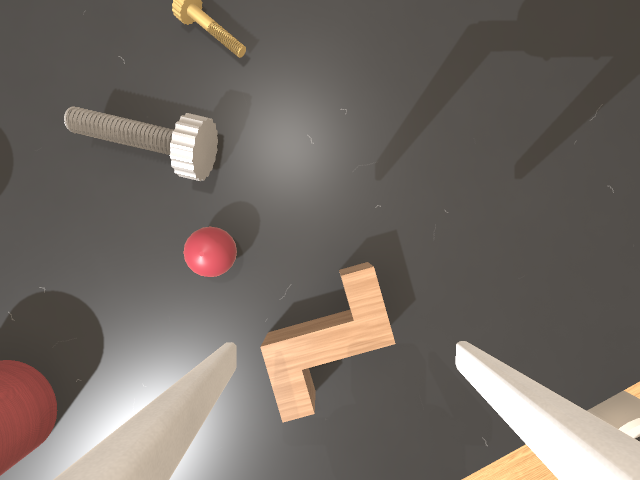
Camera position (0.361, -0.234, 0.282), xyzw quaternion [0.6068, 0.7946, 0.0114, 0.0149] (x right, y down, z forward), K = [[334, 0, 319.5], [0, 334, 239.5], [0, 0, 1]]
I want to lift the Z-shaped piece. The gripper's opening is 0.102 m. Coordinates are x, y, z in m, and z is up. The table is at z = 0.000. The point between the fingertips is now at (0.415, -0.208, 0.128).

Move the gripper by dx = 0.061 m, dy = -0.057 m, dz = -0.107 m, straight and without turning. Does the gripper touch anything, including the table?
Yes.
